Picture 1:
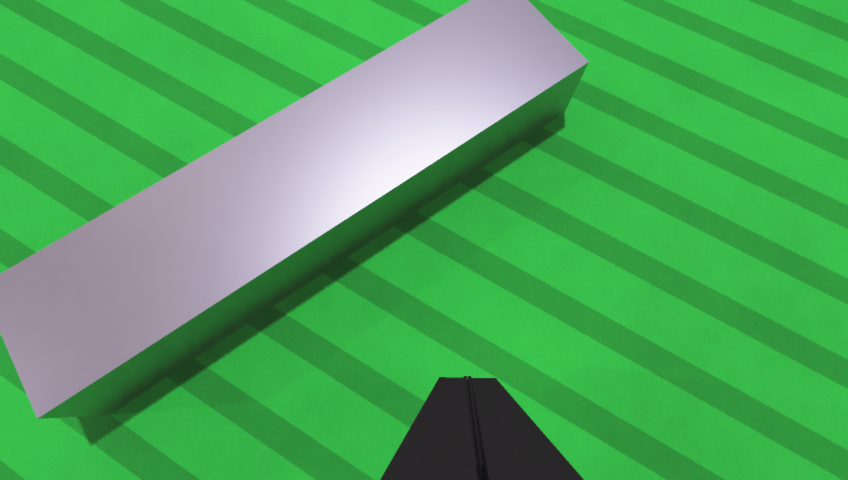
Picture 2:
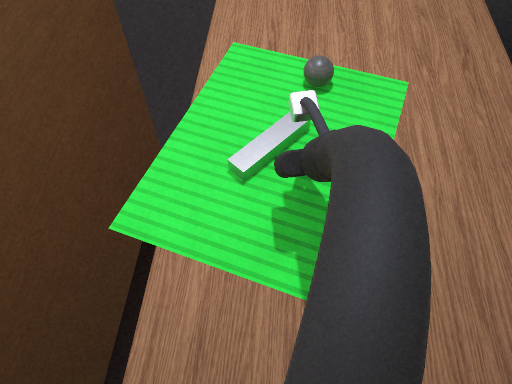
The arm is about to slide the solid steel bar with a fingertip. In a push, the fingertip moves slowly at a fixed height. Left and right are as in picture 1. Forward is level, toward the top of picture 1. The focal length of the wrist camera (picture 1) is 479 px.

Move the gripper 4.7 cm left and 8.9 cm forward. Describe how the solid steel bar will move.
It slides, and turns counterclockwise by about 30° (seen from above).

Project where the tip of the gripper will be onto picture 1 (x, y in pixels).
[303, 86]

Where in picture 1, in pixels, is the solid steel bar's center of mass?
[318, 185]

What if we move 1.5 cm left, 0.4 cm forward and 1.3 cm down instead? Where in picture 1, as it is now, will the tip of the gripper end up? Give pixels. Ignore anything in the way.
[408, 378]

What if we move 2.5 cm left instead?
[364, 393]

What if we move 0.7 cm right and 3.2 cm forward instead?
[489, 268]
